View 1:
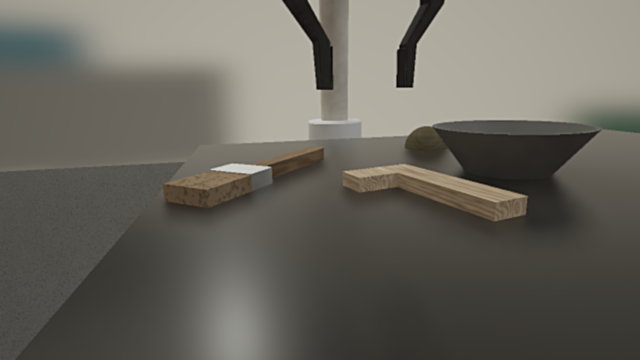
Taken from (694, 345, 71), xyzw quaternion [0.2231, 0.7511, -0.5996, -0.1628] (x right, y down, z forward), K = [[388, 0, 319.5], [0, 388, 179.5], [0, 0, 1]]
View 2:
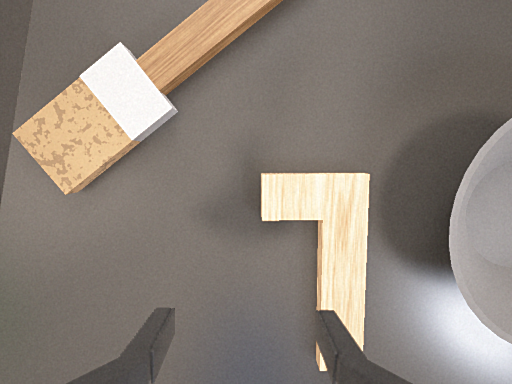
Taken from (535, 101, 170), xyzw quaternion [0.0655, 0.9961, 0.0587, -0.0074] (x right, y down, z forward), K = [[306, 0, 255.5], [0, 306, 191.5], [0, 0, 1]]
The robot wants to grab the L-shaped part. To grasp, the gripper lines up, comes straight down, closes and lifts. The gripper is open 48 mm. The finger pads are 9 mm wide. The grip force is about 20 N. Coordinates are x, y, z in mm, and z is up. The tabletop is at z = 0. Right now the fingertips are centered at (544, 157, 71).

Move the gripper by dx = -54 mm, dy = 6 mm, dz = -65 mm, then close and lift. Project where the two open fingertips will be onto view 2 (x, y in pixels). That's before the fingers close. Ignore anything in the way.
(300, 255) and (386, 257)

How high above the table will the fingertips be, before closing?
6 mm

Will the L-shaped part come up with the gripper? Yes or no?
Yes
